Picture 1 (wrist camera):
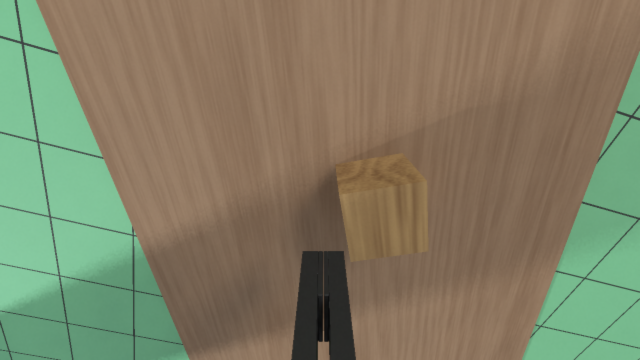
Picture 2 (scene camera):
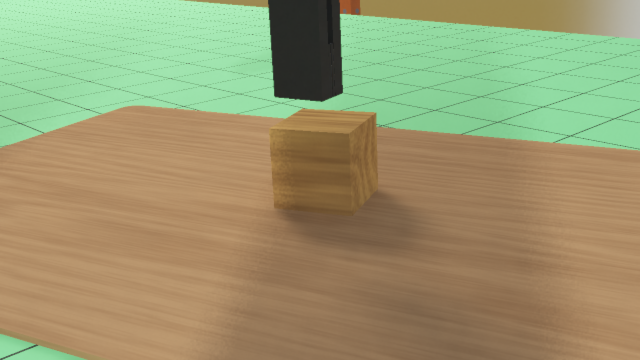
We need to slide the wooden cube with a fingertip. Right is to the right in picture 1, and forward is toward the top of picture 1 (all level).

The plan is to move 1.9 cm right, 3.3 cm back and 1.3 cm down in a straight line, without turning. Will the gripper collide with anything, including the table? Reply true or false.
false
